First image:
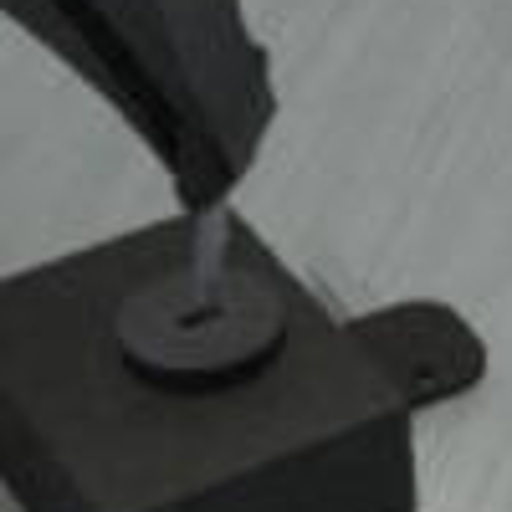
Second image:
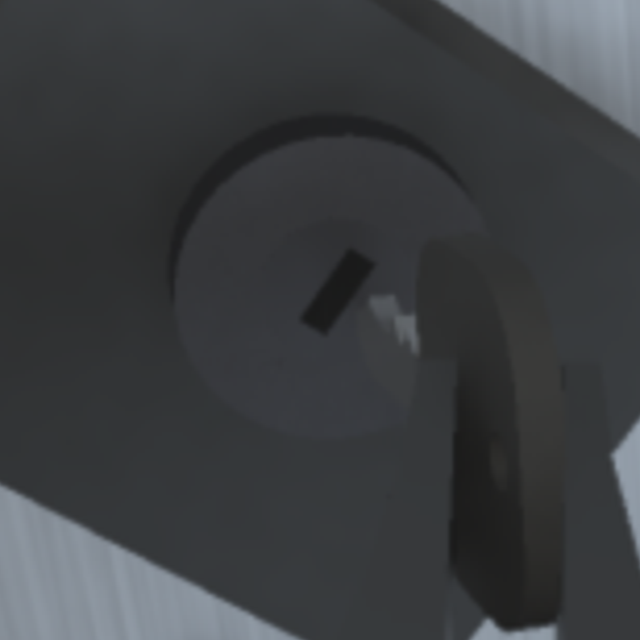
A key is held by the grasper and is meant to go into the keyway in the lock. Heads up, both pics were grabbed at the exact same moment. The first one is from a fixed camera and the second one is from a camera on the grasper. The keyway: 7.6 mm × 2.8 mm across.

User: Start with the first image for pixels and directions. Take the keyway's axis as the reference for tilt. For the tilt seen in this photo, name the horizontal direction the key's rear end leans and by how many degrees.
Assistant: Right, 9°

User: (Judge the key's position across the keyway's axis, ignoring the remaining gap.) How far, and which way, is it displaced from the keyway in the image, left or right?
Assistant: 1.1 mm right

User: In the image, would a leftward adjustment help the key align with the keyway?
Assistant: Yes

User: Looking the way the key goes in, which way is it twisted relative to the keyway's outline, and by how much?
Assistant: Counterclockwise, 37°

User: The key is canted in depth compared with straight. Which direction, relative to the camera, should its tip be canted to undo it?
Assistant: Away from the camera

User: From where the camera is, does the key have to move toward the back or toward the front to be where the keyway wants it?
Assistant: back

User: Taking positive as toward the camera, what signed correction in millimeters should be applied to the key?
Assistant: -2.3 mm

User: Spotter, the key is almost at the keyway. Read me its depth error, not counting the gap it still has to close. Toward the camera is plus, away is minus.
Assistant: +2.3 mm
